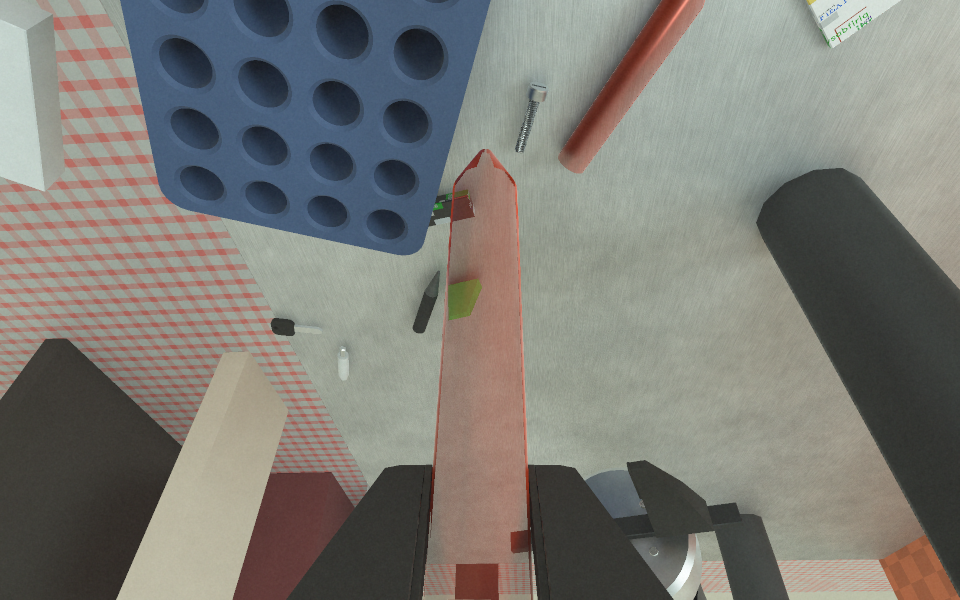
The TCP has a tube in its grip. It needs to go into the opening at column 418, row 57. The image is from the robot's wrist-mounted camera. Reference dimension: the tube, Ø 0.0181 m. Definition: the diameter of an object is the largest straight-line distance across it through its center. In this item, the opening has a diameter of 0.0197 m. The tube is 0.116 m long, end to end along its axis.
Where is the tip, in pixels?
(485, 155)
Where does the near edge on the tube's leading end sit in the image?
(486, 148)
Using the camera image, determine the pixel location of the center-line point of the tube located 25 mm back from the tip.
(484, 213)
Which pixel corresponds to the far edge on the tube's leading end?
(484, 161)
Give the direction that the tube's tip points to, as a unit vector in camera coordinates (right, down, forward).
[0.02, -0.81, 0.59]
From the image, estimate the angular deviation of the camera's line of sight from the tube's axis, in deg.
38
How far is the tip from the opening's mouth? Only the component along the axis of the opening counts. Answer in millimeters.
68.7 mm
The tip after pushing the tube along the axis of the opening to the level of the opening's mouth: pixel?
(485, 59)
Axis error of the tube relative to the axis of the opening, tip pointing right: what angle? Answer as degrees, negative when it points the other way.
0
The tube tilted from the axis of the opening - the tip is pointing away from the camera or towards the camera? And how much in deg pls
6° towards
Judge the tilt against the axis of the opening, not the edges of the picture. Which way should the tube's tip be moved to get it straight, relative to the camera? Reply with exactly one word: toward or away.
away
